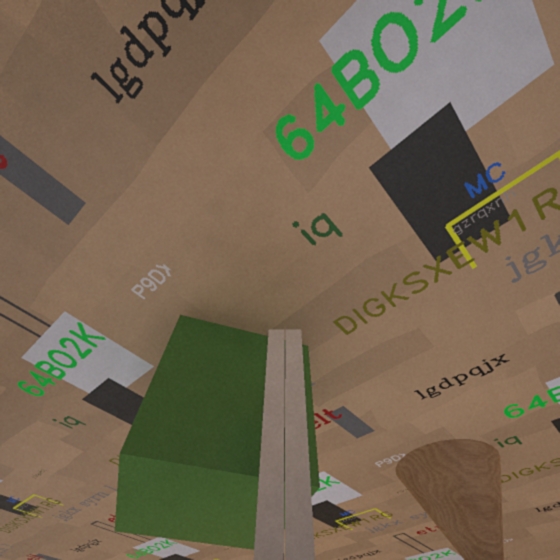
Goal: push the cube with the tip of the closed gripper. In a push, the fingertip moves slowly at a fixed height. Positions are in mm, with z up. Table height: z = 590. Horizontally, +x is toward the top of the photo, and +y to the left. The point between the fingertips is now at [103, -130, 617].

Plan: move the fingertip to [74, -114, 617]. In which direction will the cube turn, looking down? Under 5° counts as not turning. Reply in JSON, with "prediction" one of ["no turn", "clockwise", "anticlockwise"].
{"prediction": "no turn"}

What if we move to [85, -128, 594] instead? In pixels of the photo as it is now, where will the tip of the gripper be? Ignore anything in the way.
[279, 332]
